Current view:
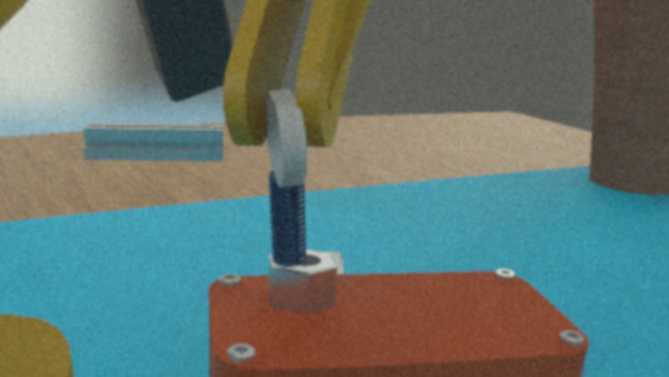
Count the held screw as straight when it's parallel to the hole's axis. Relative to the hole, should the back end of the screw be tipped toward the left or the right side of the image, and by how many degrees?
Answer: Toward the right side, 4 degrees
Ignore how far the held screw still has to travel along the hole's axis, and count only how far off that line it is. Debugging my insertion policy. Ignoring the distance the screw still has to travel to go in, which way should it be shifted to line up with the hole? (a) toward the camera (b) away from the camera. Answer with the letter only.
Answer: b
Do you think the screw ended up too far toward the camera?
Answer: Yes
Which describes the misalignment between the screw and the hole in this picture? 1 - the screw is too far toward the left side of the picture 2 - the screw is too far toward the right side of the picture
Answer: 1
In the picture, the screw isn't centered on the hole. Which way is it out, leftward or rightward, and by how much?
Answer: Leftward, 3.0 mm
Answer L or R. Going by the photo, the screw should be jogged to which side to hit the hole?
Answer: R
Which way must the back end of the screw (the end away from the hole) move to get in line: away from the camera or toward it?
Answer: Away from the camera
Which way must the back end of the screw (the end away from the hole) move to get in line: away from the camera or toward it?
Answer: Away from the camera
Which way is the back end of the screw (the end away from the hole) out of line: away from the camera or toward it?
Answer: Toward it
